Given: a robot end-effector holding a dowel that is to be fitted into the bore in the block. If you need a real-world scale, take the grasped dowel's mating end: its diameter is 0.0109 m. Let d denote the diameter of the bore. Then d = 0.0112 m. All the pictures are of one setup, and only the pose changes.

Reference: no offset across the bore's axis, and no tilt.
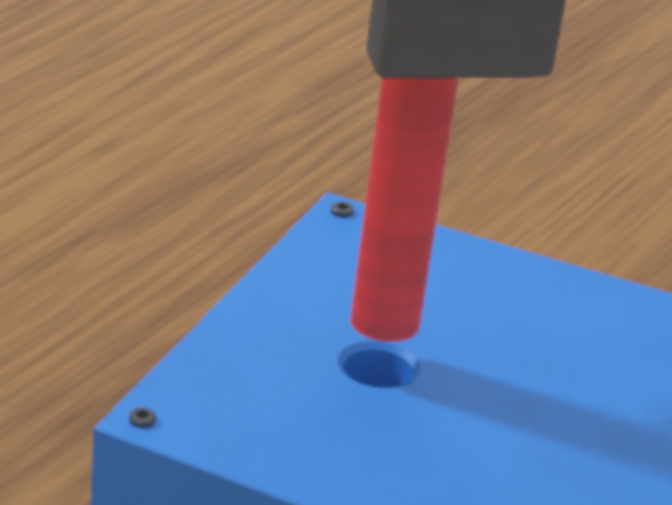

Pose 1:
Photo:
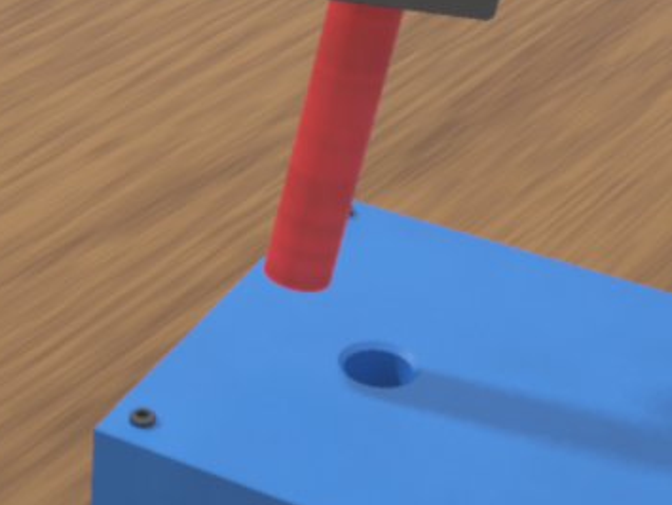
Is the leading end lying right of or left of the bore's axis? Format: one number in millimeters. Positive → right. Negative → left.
-15

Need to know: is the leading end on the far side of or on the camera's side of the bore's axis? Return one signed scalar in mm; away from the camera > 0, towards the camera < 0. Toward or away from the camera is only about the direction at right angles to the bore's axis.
+1

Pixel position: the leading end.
[296, 274]

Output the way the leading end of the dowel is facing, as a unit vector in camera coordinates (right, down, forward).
[-0.14, 0.84, 0.52]

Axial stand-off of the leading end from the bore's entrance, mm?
14 mm

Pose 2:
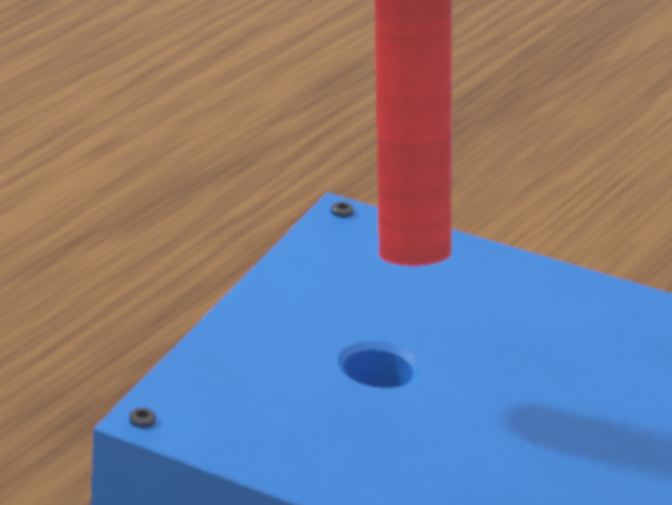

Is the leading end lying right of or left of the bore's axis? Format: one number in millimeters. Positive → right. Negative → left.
+3

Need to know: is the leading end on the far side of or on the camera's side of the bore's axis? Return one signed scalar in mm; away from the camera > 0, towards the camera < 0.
-4

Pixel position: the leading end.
[415, 252]

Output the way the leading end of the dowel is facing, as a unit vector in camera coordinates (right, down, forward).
[0.10, 0.91, 0.41]

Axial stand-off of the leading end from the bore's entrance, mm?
24 mm

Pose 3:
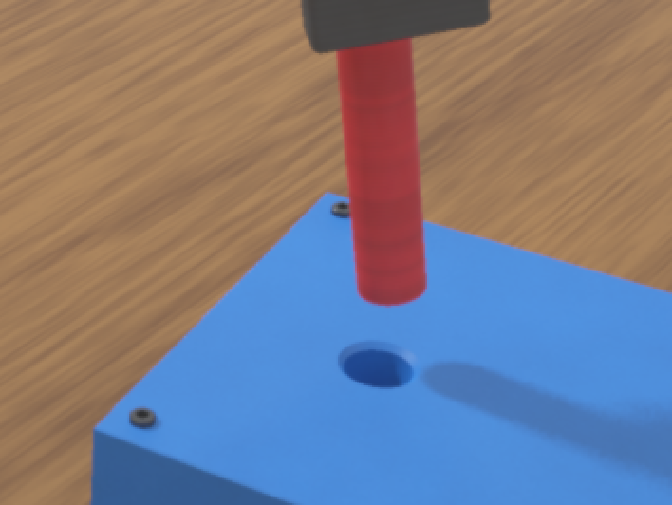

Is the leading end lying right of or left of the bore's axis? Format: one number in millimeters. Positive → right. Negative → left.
0

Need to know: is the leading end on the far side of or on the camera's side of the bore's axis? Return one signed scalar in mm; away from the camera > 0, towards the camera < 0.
+2

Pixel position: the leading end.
[391, 286]

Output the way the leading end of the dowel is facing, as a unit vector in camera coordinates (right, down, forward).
[0.18, 0.80, 0.57]

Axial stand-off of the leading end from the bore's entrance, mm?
13 mm

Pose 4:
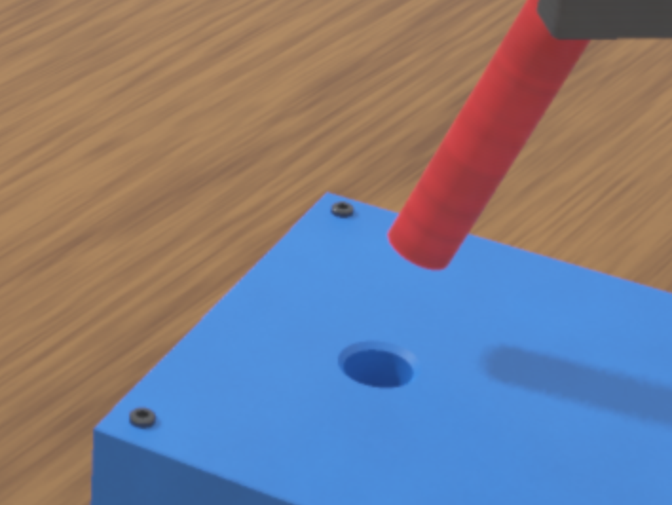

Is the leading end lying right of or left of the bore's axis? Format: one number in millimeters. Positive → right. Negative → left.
+3

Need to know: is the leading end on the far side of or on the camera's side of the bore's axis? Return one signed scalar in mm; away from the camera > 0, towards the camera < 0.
+10

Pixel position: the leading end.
[418, 247]

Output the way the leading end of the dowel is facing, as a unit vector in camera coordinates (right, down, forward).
[-0.33, 0.72, 0.62]

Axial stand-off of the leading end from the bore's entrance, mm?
17 mm

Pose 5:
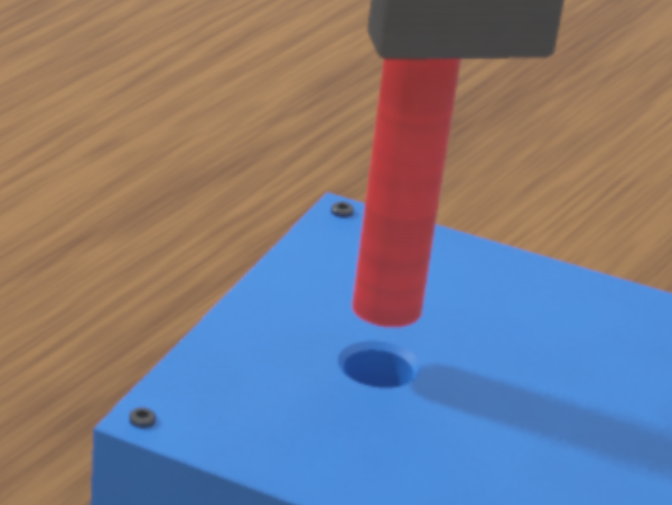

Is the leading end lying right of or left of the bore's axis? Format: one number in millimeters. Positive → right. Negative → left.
0

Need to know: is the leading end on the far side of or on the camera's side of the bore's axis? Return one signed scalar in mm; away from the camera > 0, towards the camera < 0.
0

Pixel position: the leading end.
[386, 308]

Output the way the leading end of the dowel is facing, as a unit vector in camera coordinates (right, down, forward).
[0.00, 0.82, 0.57]

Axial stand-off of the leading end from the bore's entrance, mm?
11 mm

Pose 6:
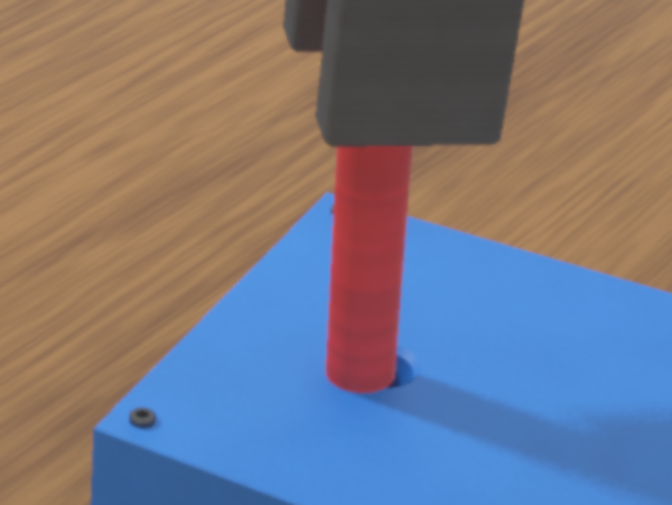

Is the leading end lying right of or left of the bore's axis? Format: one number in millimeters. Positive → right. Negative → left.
-3

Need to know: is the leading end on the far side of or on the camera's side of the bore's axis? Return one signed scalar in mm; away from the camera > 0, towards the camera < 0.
-4

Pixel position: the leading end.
[360, 372]

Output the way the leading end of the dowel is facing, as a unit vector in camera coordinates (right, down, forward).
[0.06, 0.80, 0.59]

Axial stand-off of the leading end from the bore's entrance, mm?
1 mm
